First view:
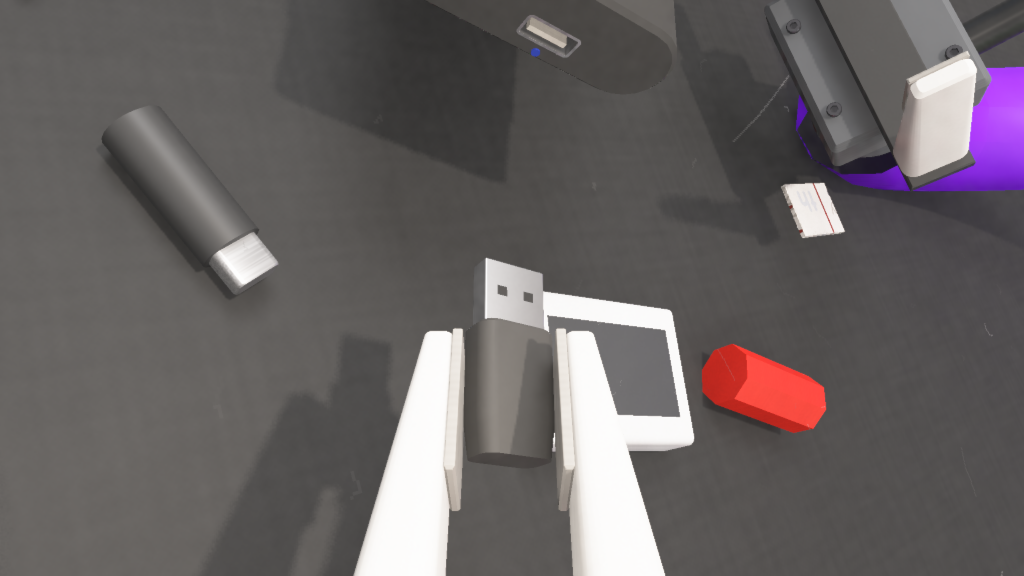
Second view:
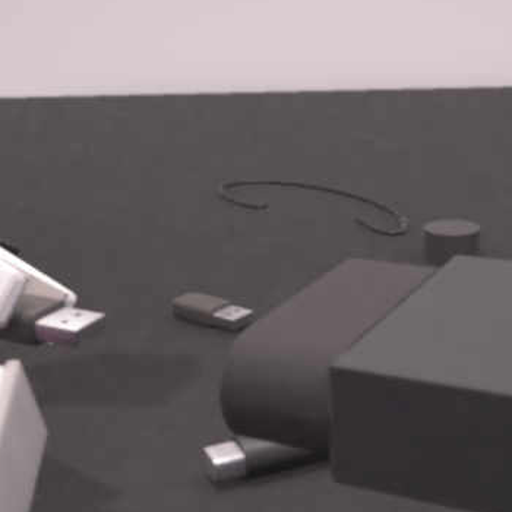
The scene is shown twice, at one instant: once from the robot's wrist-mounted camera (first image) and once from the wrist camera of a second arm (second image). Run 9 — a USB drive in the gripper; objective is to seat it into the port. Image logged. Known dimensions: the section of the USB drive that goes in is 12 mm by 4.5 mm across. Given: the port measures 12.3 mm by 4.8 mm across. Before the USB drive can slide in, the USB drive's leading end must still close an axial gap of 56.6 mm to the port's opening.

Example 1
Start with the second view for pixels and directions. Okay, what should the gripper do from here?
Tilt the USB drive's tail end 3 degrees away from the camera, pivoting on its tip. Shift the USB drive 0.7 mm up in the image and 5.6 mm toward the camera. Then guide it straight in.
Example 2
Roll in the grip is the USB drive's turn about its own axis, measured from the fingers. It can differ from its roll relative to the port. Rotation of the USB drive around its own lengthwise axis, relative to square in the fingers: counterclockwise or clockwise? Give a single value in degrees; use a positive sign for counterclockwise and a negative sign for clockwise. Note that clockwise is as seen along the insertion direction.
-31
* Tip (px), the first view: [508, 270]
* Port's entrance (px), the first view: [549, 36]
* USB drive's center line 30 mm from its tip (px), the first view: [509, 435]
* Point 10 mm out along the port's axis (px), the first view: [547, 72]
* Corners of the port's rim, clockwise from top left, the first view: [531, 16], [578, 42], [565, 55], [518, 31]
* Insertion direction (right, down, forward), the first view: [0.05, -0.90, 0.43]
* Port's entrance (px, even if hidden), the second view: [289, 360]
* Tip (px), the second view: [91, 330]
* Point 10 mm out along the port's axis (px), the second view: [249, 353]
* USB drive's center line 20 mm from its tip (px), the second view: [24, 318]
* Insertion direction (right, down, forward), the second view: [0.91, 0.12, -0.40]
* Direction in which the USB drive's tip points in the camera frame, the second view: [0.93, 0.14, -0.35]
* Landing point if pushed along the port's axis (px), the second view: [300, 365]
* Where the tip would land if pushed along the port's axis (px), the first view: [522, 36]
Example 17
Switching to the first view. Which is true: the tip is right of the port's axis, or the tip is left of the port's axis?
Left
